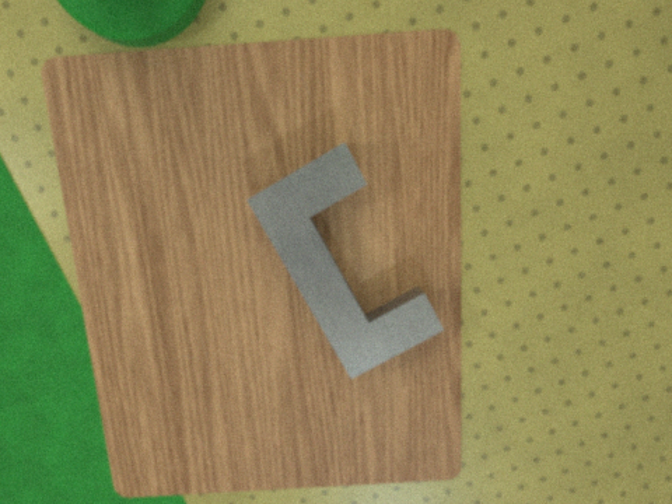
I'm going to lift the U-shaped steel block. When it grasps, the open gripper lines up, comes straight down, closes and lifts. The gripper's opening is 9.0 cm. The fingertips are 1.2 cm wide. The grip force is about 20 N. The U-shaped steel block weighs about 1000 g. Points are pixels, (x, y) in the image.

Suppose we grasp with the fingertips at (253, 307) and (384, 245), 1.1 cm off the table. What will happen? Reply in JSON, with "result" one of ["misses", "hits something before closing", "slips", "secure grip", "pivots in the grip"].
{"result": "secure grip"}
